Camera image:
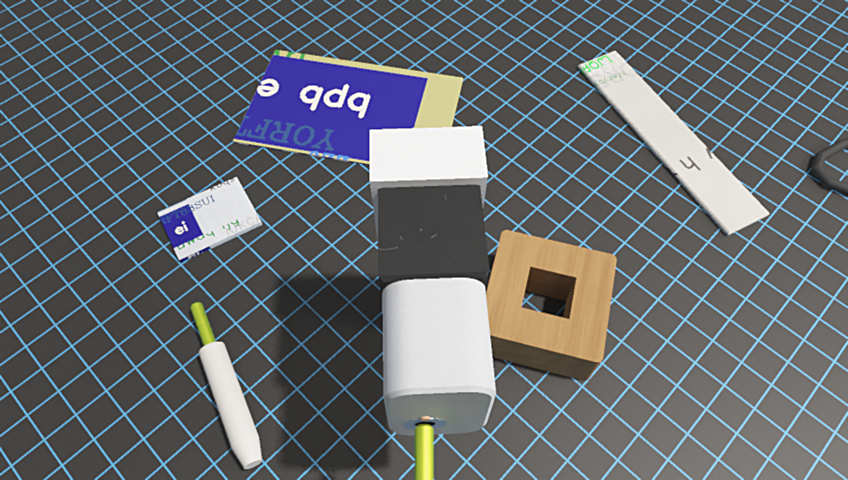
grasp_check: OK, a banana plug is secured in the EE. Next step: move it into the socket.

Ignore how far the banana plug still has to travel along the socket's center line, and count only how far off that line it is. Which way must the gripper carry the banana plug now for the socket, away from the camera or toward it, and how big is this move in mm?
Away from the camera, 3.2 mm.
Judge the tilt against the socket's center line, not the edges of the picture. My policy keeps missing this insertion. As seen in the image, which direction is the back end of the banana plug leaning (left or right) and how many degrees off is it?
Left, 2 degrees
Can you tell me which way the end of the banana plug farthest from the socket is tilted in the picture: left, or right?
Left
